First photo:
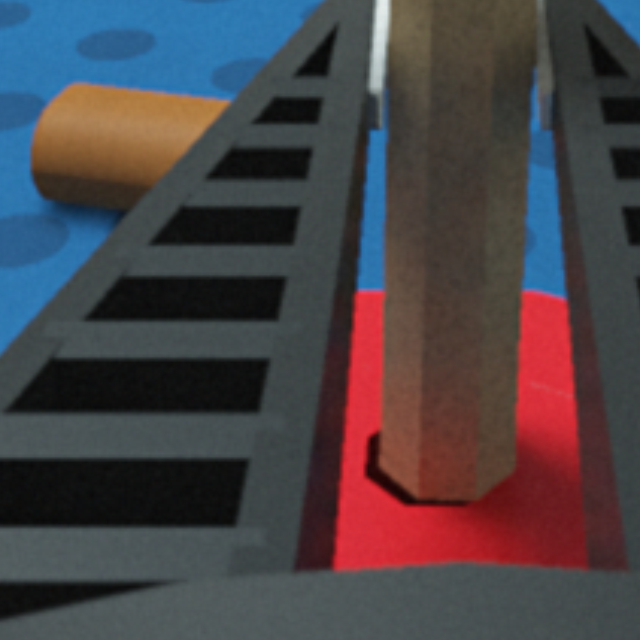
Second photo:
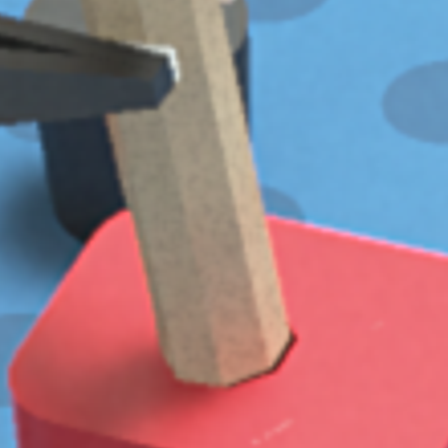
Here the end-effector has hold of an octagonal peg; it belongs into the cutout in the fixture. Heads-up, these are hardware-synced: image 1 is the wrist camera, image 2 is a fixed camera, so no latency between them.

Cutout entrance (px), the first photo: x=435, y=456
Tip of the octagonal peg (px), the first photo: x=447, y=447
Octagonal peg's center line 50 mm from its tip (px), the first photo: x=462, y=5
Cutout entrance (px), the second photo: x=229, y=342
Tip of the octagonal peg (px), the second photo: x=225, y=343
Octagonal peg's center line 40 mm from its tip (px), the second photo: x=164, y=65
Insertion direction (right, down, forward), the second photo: [0.00, 0.80, 0.60]
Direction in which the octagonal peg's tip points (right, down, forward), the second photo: [0.10, 0.80, 0.60]
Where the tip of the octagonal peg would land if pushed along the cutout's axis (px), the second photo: x=226, y=349
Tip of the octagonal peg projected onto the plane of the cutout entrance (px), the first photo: x=447, y=455
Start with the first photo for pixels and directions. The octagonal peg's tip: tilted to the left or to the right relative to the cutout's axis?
Left
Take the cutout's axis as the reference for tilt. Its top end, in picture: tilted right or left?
right
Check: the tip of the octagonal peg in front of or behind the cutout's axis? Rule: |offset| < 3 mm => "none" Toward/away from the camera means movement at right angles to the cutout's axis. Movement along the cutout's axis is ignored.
none
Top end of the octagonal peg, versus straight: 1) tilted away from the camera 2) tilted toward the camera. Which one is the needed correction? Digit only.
1
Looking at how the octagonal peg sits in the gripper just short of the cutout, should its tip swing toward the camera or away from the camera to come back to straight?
Its tip should swing 5.3° toward the camera.
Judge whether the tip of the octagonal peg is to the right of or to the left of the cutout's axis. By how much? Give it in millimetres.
Right, 1.2 mm
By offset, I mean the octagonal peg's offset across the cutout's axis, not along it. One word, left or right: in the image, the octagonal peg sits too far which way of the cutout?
right
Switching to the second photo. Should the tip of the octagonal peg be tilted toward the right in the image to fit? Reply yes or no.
no
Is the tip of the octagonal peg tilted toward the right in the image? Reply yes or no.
yes
